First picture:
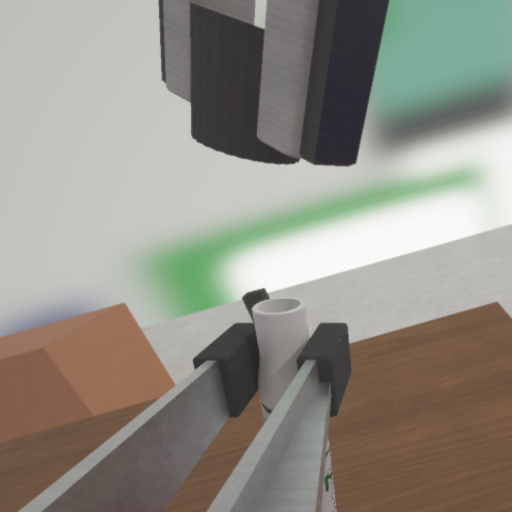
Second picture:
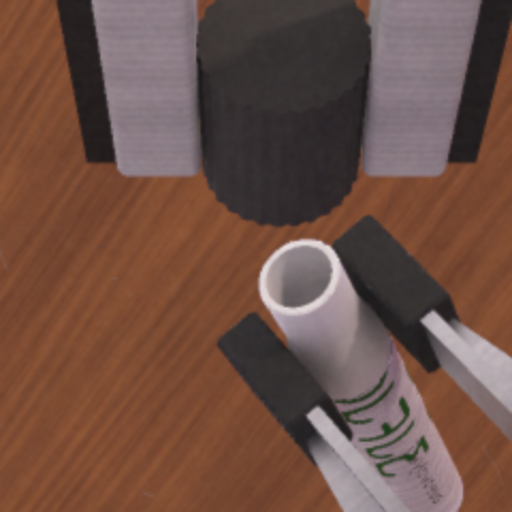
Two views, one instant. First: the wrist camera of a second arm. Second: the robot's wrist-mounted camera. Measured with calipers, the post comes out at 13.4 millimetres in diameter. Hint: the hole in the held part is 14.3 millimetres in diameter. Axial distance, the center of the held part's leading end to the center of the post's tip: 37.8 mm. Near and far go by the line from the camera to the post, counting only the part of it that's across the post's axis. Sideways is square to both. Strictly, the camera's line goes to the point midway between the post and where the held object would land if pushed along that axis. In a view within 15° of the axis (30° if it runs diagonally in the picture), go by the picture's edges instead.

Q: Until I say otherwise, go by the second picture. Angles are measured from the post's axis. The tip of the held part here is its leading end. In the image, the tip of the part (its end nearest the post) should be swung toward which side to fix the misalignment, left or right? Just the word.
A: right
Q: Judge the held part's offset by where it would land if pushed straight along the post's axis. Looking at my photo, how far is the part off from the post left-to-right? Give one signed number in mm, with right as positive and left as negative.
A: +5.5 mm
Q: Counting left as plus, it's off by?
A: -5.5 mm
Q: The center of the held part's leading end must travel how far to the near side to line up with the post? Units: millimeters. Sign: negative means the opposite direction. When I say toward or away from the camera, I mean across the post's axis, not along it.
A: -10.8
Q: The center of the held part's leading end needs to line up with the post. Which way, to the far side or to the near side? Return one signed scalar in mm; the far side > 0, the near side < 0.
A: +10.8
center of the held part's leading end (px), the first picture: (248, 147)
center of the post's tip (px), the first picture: (279, 305)
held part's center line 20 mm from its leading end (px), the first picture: (256, 27)
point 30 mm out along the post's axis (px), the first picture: (261, 185)
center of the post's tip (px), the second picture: (298, 276)
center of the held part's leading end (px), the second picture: (280, 161)
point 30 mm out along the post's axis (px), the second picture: (232, 162)
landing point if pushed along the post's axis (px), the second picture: (357, 309)
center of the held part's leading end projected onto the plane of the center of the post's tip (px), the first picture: (275, 322)
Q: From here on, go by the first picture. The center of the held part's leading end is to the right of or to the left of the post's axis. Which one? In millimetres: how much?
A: left, 1.3 mm
